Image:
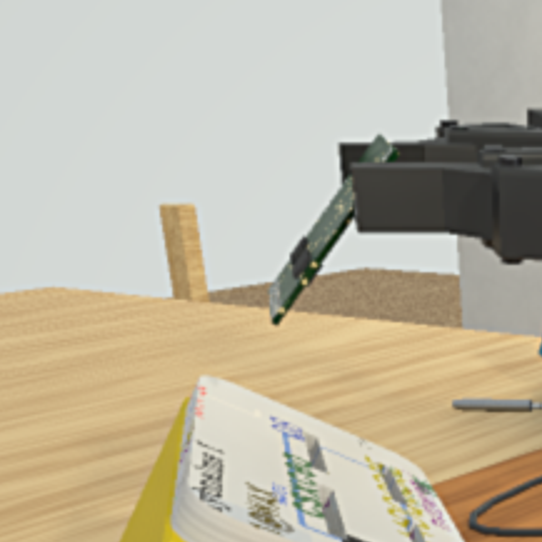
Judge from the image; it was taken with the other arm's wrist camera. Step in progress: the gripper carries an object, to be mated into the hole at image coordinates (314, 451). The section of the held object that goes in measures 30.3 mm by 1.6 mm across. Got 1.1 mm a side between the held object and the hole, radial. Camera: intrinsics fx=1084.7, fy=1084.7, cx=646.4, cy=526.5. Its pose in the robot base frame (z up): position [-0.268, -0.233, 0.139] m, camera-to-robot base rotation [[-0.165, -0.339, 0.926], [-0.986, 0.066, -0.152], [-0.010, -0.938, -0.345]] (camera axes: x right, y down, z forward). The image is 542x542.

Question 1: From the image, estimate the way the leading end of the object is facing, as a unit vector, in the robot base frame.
[-0.02, 0.64, -0.77]
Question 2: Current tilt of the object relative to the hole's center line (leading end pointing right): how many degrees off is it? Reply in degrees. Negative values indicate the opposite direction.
-10
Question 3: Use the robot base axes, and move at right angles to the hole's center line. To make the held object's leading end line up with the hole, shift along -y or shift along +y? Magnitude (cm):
-y, 1.82 cm
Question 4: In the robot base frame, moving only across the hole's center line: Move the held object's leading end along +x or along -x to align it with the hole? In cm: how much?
Unclear from this view: somewhere between 0.50 cm -x and 0.70 cm +x. A closer look or another angle would help.
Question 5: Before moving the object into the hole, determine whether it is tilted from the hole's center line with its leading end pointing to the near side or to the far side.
far side
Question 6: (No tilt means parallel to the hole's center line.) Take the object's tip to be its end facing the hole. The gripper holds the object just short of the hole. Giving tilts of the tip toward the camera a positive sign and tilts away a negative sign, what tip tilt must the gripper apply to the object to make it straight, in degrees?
+4°
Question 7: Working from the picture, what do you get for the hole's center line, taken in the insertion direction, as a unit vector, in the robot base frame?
[-0.09, 0.50, -0.86]
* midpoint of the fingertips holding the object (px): (347, 185)
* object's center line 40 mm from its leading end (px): (378, 157)
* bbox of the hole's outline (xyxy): [302, 430, 328, 474]
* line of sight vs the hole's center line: 78°
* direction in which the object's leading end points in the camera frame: [-0.62, 0.77, 0.15]
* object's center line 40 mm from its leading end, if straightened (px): (350, 138)
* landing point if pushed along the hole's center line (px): (224, 411)
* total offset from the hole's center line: 2.11 cm
